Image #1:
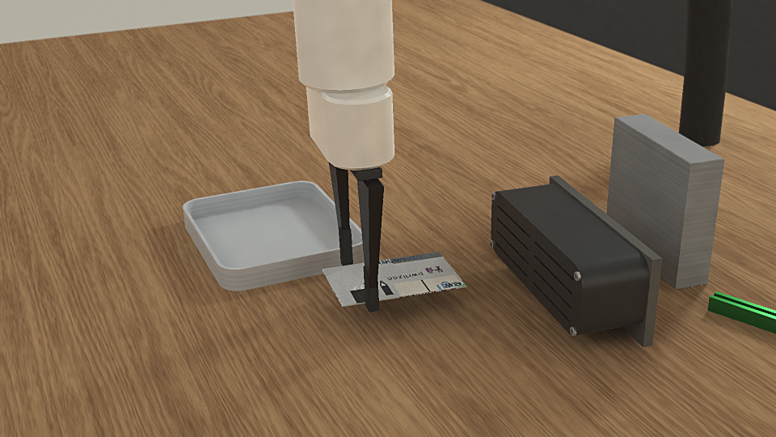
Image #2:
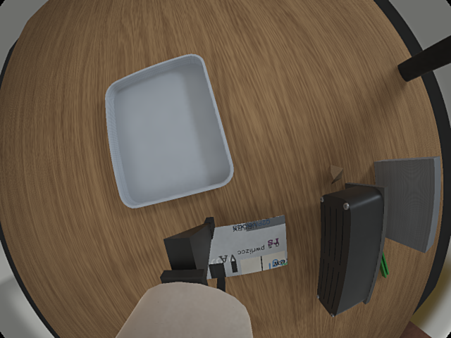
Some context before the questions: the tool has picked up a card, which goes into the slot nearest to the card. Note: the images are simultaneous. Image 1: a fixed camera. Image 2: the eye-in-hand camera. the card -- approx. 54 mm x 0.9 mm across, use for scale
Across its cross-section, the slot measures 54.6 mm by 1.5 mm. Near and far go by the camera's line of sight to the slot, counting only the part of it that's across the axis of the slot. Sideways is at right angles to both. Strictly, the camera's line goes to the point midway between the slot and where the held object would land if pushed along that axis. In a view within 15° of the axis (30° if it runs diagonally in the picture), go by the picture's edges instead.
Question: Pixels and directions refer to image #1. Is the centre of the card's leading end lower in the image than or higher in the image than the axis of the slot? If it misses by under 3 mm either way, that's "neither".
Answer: neither

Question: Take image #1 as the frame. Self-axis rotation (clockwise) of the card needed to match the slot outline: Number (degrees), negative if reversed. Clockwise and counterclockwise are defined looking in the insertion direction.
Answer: 0
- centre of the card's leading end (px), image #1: (452, 268)
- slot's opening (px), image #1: (511, 259)
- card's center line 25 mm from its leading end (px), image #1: (418, 274)
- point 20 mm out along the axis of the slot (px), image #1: (484, 263)
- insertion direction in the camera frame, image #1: [0.96, -0.13, 0.26]
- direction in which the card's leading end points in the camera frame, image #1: [0.96, -0.13, 0.27]
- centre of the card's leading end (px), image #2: (286, 241)
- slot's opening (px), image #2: (325, 230)
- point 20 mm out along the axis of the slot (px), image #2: (308, 235)
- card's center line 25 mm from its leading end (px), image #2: (261, 247)
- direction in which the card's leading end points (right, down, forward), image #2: [0.99, -0.15, 0.03]
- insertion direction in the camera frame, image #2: [0.99, -0.15, 0.03]
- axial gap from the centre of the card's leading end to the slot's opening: 4.40 cm
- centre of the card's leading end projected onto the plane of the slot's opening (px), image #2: (325, 230)
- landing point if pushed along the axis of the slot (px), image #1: (511, 259)
